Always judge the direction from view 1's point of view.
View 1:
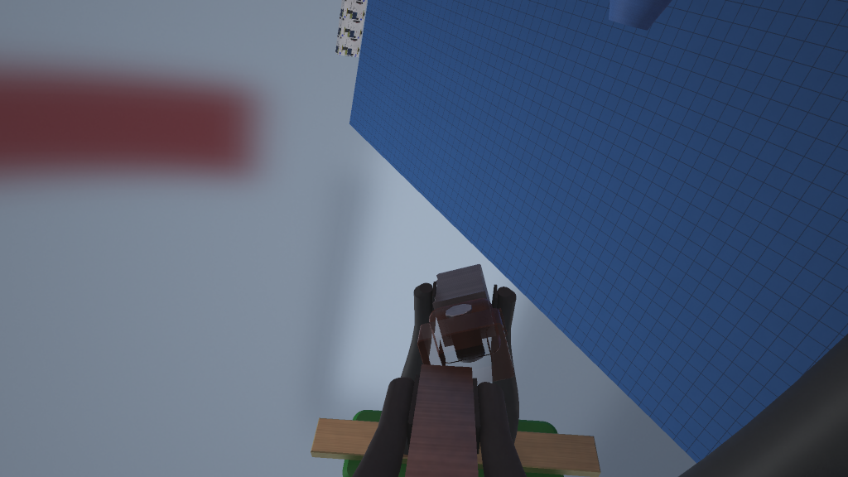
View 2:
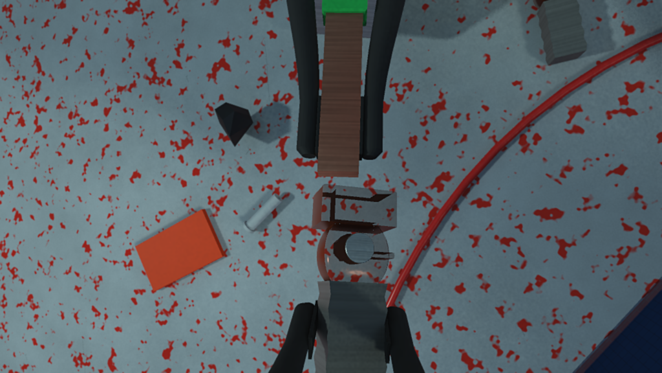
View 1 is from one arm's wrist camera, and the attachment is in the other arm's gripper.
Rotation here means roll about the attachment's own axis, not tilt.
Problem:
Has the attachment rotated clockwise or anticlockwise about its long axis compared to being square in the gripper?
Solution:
Anticlockwise
